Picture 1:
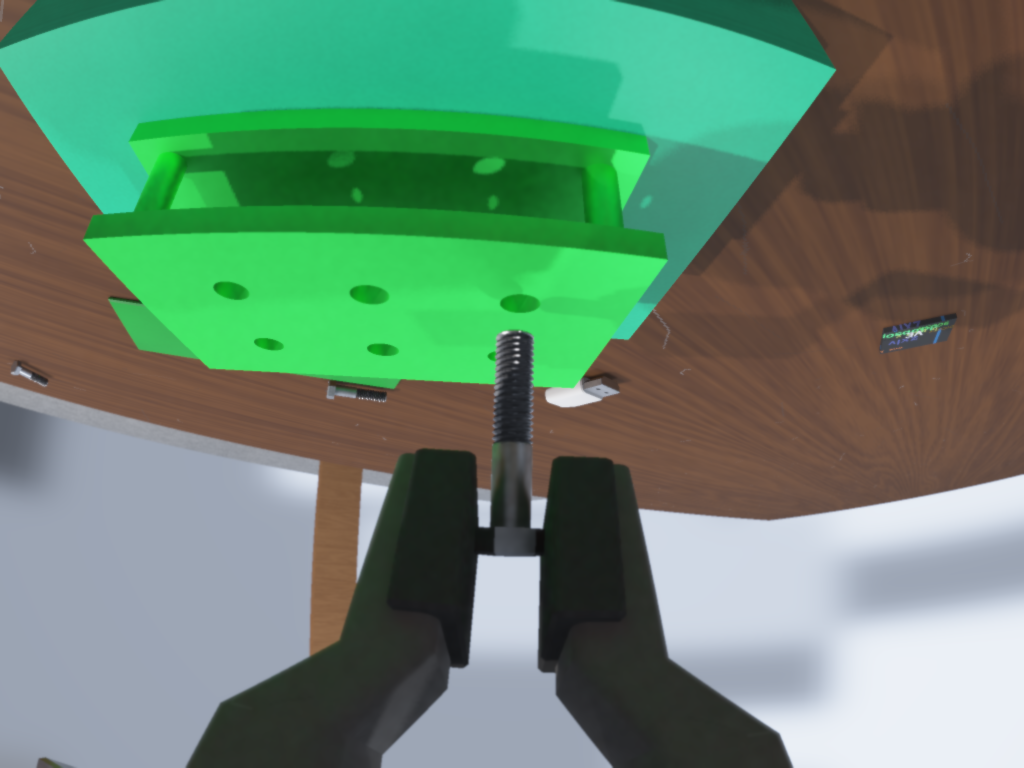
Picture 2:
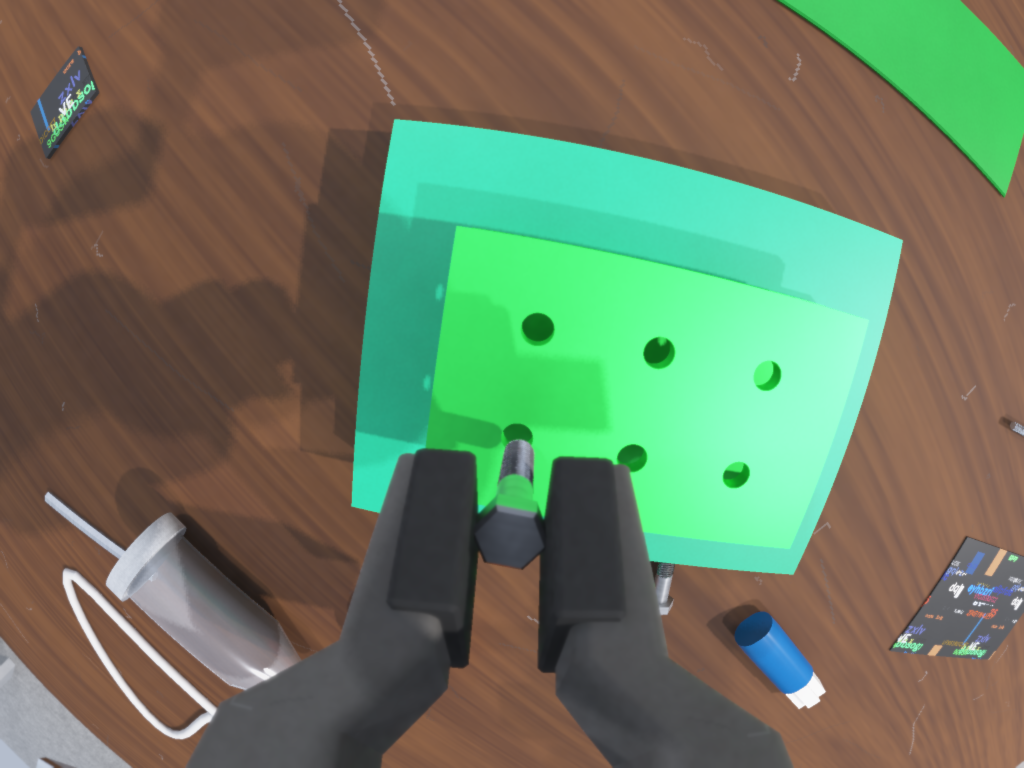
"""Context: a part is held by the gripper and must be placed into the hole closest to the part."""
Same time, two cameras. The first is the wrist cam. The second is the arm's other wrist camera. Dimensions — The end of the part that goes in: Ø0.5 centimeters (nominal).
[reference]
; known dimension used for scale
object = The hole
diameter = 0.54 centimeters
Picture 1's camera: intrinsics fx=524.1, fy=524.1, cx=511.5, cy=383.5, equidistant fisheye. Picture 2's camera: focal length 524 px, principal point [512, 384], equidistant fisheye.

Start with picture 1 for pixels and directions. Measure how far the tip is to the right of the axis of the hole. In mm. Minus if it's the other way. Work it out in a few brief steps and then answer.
Tip at [515, 336], hole at [520, 303]
Gap along the axis ≈ 4.9 mm
Pushed straight in, it lands at [515, 301]
Its miss has a component of 4.4 px to the left
Scale that way ≈ 7.61 px/mm
Offset = 4.4 / 7.61 = 0.6 mm
Answer: -0.6
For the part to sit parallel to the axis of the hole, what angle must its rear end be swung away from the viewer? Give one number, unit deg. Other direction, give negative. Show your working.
If it were straight, the part would be seen about 66° from end-on
It's seen about 68° from end-on
Its rear end leans 68 - 66 = 2° away from the viewer, so its tip points toward the viewer
Answer: -2
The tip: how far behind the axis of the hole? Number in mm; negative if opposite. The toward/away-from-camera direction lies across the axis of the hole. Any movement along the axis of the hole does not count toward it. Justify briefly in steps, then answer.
Picture 1: tip at [515, 336], hole at [520, 303]
Picture 2: tip at [518, 453], hole at [517, 438]
Let g be the gap along the axis, d the offset away from picture 1's camera, and s the offset to the right in picture 1
s ≈ -0.6 mm
In picture 1 it looks 4.1 mm out along the axis: 0.88 g + 0.47 d = 4.1
In picture 2 it looks 2.3 mm out along the axis: 0.38 g - 0.92 d + 0.09 s = 2.3
Solving: g = 4.9 mm, d = -0.5 mm
Answer: -0.5
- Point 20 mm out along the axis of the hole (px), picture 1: [518, 454]
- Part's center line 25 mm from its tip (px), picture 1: [510, 537]
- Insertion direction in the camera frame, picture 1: [0.01, -0.94, 0.33]
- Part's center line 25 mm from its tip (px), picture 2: [510, 531]
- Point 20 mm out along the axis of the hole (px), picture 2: [508, 494]
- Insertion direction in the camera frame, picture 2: [0.07, -0.28, 0.96]
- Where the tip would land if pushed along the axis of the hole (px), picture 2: [520, 441]
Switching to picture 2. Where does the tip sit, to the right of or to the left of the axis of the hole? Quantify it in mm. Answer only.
Right, 0.6 mm
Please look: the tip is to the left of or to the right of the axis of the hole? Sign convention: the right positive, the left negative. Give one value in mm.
0.6
